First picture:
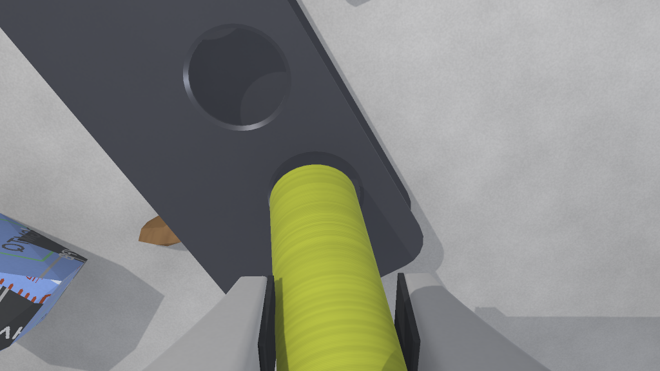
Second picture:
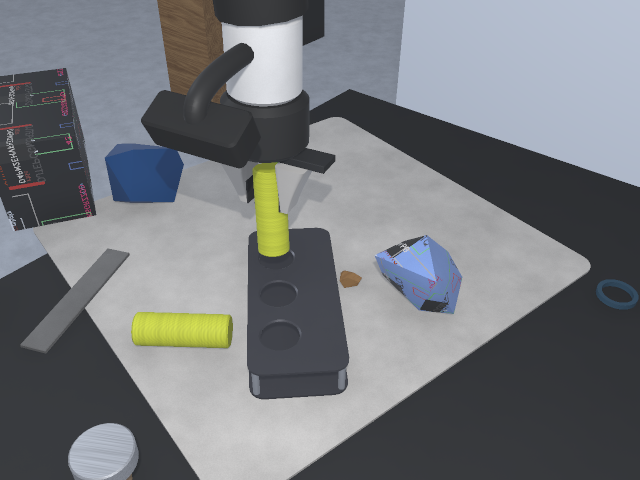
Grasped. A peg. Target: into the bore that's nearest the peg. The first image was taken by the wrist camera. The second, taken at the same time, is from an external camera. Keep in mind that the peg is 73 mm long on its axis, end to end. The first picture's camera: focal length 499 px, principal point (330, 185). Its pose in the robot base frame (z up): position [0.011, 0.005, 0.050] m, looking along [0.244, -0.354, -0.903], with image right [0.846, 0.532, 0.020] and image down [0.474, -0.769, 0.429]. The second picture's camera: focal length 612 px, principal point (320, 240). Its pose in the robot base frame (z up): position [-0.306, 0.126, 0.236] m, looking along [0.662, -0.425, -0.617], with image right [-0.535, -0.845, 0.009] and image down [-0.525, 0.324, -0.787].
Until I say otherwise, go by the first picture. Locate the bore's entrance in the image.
(315, 196)
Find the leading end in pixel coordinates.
(312, 198)
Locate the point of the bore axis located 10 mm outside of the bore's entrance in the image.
(315, 211)
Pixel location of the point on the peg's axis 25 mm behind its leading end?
(322, 255)
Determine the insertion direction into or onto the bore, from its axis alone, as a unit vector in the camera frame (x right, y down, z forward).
[-0.02, -0.43, 0.90]
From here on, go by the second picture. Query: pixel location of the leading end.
(274, 250)
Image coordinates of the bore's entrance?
(276, 257)
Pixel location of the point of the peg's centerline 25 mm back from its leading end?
(272, 222)
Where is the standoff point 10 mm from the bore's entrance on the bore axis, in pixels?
(276, 248)
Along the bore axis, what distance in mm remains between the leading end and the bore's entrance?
12.0 mm
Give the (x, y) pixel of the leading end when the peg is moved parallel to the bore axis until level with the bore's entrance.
(274, 261)
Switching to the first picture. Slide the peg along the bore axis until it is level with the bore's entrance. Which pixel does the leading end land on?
(313, 182)
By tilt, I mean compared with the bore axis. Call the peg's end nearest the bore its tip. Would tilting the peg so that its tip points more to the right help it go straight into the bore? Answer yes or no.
yes
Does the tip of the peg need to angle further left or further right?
Further right
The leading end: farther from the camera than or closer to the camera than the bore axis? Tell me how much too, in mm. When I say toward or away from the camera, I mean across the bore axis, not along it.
5.1 mm closer
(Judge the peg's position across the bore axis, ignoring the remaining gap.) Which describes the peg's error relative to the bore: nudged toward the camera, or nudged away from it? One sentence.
It's nudged toward the camera.
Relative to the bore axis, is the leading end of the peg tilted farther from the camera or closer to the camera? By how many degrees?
9 degrees closer
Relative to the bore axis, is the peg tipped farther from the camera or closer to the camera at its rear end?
Farther
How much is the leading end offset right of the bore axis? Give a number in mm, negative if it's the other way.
-0.9
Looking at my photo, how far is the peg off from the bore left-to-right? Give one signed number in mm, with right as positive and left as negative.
-0.9 mm
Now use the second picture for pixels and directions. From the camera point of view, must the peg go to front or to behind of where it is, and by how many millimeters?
To behind, 4.9 mm
